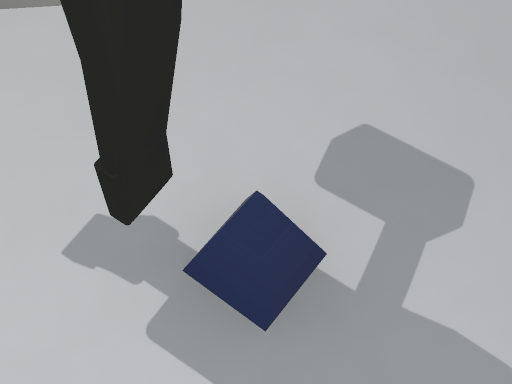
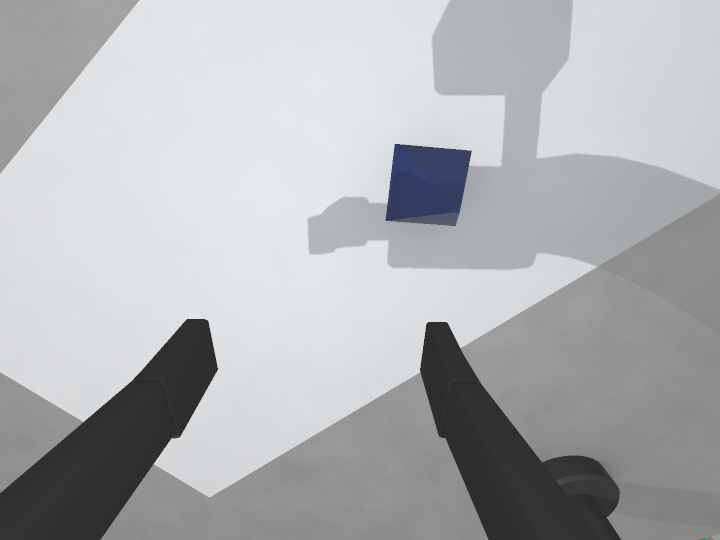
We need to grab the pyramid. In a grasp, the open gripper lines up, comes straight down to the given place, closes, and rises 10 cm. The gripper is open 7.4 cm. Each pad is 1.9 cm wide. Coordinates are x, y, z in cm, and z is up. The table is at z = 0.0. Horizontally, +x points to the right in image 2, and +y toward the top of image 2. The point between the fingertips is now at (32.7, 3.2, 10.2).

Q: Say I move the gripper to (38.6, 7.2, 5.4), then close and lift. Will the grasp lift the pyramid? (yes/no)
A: yes

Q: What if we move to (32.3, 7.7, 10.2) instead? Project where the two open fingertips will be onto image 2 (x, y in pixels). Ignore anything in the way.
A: (170, 219) and (421, 225)

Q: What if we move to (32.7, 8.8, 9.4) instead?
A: (188, 175) and (432, 182)
